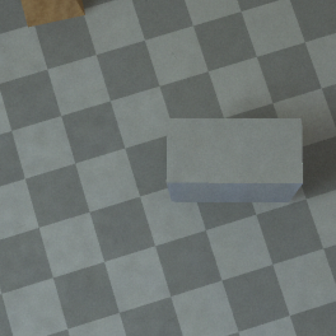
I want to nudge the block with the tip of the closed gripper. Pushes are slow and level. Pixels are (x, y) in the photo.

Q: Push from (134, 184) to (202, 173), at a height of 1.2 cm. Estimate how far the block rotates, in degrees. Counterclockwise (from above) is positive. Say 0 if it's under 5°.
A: 0
